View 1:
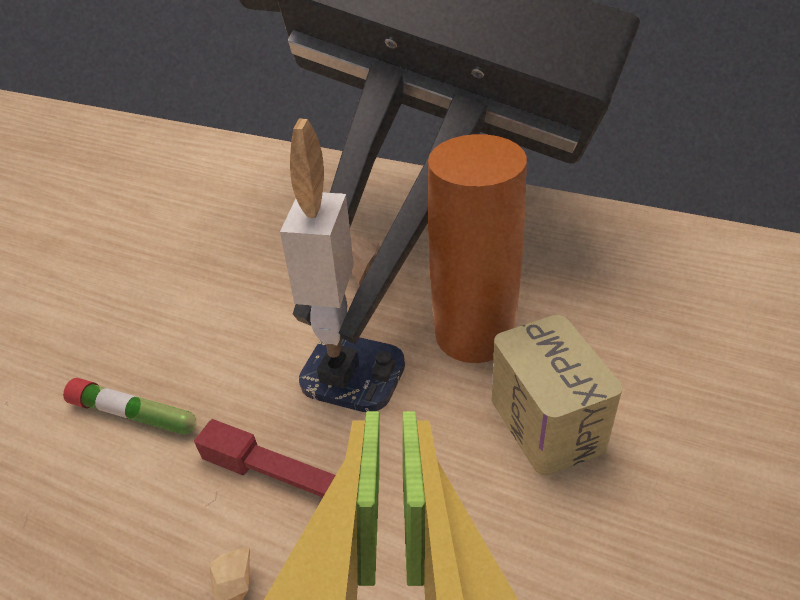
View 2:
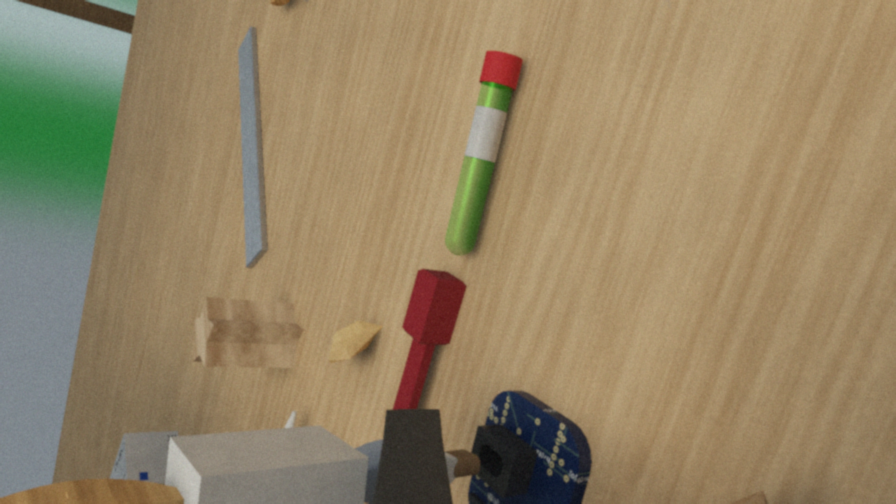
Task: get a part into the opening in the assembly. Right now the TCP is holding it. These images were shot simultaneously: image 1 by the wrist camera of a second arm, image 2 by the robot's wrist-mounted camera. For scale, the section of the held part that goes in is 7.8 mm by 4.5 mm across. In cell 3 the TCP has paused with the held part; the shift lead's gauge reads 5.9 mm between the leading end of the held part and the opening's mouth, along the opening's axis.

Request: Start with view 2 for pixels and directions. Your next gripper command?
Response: Turn the part 11° clockwise, as seen from its tail end. Then push it straight in.
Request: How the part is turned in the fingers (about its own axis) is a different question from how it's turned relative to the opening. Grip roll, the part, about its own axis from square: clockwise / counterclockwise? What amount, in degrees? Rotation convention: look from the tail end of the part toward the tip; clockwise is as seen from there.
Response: Counterclockwise, 11°
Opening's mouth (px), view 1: (337, 359)
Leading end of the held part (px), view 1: (334, 349)
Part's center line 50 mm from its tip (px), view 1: (319, 246)
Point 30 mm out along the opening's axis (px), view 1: (326, 303)
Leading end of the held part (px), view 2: (470, 461)
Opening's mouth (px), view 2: (490, 460)
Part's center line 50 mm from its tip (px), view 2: (256, 490)
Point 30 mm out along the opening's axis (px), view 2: (379, 470)
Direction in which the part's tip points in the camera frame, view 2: [0.81, 0.09, 0.58]
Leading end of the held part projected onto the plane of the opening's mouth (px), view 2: (489, 459)
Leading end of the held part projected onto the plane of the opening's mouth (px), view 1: (336, 360)
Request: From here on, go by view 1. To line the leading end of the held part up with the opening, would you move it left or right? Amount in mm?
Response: Right, 0.1 mm
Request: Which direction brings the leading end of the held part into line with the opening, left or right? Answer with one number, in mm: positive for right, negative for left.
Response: 0.1
